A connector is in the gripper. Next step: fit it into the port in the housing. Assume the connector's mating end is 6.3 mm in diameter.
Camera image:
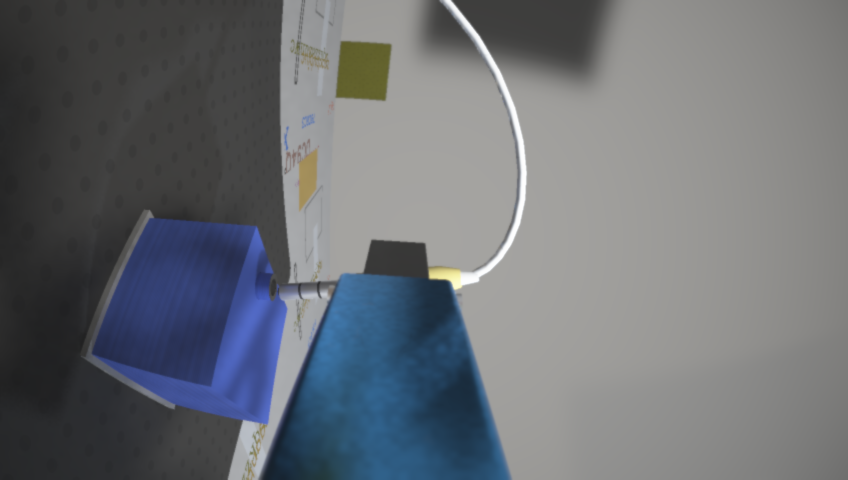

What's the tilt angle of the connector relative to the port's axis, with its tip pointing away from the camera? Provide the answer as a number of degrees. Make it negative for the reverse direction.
+11
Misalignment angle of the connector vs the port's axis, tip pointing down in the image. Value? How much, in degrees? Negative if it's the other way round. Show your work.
Tip at [280, 292]
50 mm back along its center line: [410, 282]
If it were straight, that would be at [410, 303]
The difference has a component of 20.0 px up in the image
At about 2.75 px/mm, that's 20.0 / 2.75 = 7.3 mm
Its rear end leans asin(7.3 / 50) = 8° that way, so its tip points down in the image
Answer: +8
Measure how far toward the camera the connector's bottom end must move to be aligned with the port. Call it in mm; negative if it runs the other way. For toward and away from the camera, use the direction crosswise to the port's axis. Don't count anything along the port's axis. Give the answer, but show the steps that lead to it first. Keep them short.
Tip at [280, 292], port at [273, 287]
Gap along the axis ≈ 1.6 mm
Pushed straight in, it lands at [276, 291]
Its miss has a component of 3.5 px away from the camera
Scale that way ≈ 0.76 px/mm
Offset = 3.5 / 0.76 = 4.6 mm
Answer: +4.6
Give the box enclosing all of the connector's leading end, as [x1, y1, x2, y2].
[277, 286, 282, 298]
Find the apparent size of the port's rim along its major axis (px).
18 px
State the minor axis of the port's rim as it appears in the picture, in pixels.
5 px
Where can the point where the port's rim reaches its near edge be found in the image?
[270, 286]
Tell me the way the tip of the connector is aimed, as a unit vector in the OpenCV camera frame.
[-0.99, 0.10, 0.06]
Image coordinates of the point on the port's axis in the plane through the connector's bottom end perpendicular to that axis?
[277, 287]
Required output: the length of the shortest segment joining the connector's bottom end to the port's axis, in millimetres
4.9 mm
